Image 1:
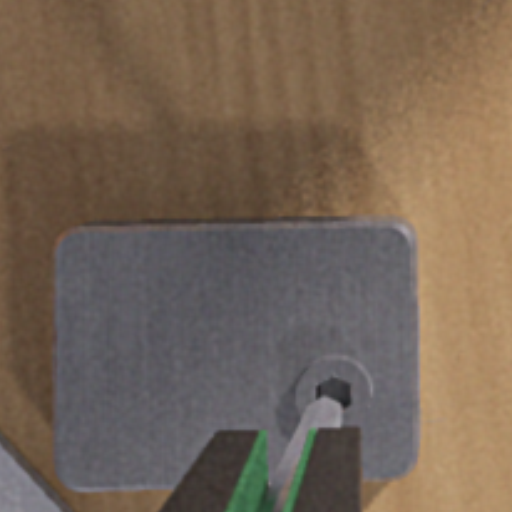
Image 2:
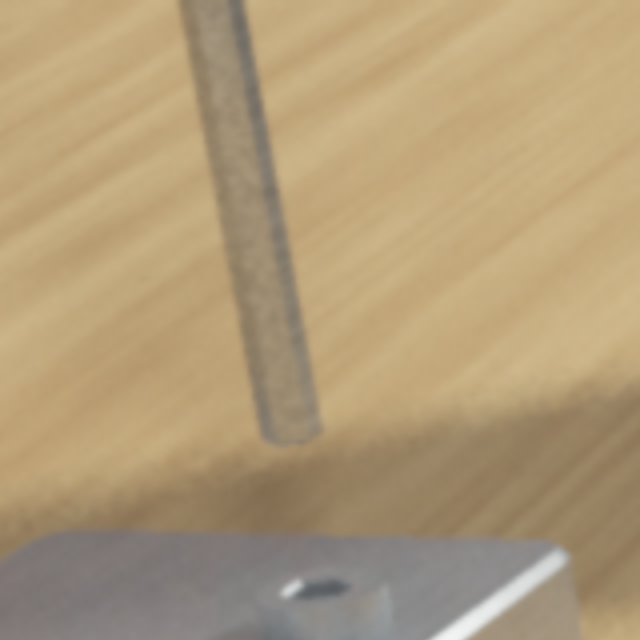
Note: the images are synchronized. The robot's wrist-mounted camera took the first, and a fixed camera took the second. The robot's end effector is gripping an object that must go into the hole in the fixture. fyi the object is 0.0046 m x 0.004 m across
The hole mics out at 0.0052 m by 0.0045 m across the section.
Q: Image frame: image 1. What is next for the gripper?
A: It's lined up and straight, so slide it straight in.
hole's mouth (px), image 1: (333, 396)
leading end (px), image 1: (324, 413)
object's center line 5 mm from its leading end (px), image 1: (321, 423)
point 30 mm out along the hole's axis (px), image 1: (308, 452)
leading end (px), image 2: (292, 438)
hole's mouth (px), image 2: (319, 588)
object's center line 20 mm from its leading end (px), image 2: (242, 170)
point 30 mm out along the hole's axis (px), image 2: (244, 193)
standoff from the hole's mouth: 12 mm
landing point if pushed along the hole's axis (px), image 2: (320, 587)
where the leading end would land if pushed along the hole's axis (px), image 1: (333, 394)
